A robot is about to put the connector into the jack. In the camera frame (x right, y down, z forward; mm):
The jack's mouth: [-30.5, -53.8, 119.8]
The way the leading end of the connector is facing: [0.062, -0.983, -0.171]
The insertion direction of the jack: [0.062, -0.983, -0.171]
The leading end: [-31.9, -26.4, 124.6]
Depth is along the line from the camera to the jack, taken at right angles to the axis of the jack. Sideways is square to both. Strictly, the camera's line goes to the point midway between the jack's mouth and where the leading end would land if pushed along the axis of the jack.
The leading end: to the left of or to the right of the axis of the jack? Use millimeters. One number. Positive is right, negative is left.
+0.3
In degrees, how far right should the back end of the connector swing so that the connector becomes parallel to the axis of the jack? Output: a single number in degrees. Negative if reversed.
0
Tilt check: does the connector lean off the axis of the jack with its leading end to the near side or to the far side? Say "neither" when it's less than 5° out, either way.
neither
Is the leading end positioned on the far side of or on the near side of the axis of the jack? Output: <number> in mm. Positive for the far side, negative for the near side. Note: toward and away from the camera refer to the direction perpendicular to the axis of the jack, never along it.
0.0
